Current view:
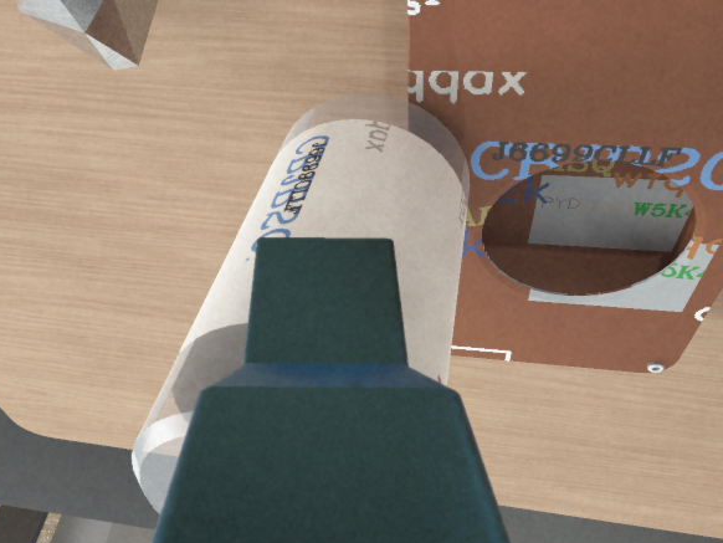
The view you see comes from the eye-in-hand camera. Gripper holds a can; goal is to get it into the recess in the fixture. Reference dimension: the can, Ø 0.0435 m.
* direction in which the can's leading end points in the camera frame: [0.22, -0.68, 0.70]
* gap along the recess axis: 3.4 mm
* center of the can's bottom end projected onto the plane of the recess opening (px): x=375, y=166
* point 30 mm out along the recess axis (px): x=591, y=342
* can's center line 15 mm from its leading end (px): x=361, y=216
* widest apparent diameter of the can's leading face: 173 px
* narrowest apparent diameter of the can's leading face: 143 px
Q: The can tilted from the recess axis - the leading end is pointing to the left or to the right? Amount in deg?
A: right, 2°
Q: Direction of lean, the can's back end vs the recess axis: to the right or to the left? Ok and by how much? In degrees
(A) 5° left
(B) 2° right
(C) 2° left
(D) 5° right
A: C
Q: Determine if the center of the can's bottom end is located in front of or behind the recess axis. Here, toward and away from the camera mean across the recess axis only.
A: in front
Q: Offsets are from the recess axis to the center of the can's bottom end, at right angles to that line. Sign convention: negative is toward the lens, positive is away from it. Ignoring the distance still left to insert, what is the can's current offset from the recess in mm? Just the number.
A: -22.9
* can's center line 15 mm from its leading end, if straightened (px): x=364, y=225
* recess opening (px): x=583, y=238
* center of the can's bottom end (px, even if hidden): x=373, y=177
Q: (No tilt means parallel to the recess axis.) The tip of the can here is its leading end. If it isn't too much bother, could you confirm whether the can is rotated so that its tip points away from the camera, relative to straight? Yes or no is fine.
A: Yes
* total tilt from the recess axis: 10°
